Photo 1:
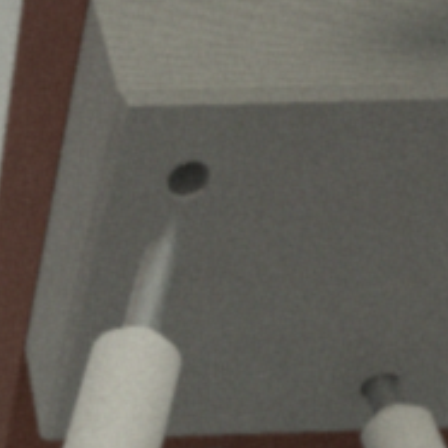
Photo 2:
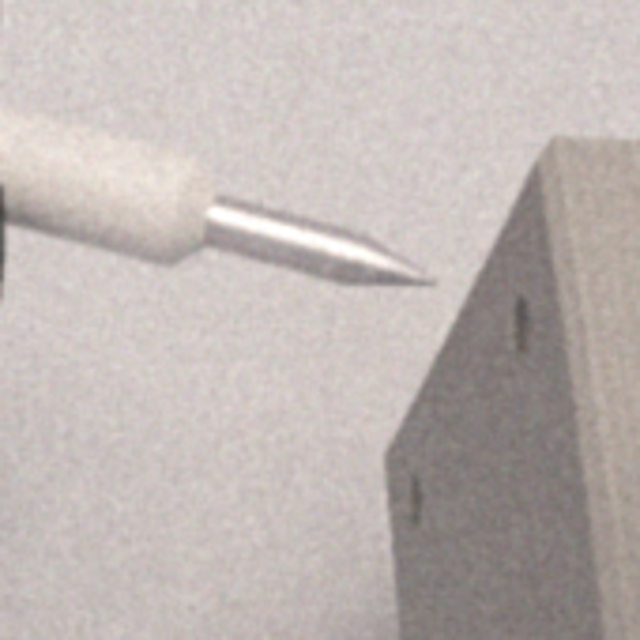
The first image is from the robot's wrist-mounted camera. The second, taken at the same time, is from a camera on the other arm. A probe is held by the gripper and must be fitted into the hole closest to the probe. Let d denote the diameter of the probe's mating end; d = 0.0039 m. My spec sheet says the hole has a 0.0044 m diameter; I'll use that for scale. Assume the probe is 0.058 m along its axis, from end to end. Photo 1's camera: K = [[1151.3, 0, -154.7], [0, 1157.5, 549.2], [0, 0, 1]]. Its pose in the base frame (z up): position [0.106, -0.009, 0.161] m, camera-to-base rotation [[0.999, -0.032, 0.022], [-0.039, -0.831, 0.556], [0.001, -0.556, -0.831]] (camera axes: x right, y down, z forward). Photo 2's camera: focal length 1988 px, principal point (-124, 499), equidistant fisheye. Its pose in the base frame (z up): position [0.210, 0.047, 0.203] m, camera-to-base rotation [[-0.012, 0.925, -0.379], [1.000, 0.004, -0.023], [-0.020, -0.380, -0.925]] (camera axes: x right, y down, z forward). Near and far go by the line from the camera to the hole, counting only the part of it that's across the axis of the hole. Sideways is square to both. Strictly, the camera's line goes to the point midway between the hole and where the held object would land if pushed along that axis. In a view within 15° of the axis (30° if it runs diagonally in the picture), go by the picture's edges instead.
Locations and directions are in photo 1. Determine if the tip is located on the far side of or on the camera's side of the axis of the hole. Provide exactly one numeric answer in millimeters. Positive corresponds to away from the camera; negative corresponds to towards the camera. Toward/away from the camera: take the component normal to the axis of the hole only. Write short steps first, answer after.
Photo 1: tip at (173, 215), hole at (188, 180)
Photo 2: tip at (435, 282), hole at (518, 324)
Let g be the gap along the axis, d the offset away from photo 1's camera, and s the offset to the right in photo 1
s ≈ -2.4 mm
In photo 1 it looks 2.6 mm out along the axis: 0.67 g + 0.74 d + 0.01 s = 2.6
In photo 2 it looks 5.9 mm out along the axis: 0.96 g + 0.17 d - 0.24 s = 5.9
Solving: g = 5.9 mm, d = -1.8 mm
=> -1.8
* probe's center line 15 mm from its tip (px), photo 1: (143, 328)
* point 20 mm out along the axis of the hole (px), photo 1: (231, 318)
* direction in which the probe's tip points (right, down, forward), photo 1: [0.31, -0.85, 0.43]
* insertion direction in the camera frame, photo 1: [-0.04, -0.83, 0.56]
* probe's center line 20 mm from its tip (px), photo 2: (167, 208)
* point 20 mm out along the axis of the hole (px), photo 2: (242, 320)
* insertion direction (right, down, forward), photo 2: [1.00, 0.00, -0.02]
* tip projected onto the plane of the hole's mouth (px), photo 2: (514, 284)
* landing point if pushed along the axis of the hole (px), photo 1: (162, 177)
